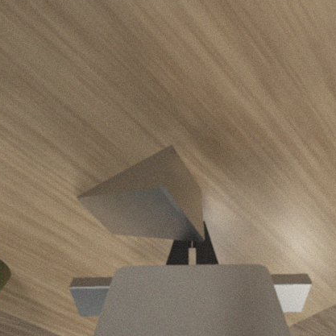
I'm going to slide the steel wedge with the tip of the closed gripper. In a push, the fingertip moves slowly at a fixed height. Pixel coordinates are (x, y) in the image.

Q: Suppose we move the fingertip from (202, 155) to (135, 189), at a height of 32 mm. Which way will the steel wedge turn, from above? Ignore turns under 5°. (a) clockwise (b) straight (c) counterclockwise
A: c

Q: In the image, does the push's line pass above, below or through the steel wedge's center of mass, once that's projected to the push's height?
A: Above it

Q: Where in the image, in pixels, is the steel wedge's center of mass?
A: (149, 199)

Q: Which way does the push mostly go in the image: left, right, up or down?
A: left
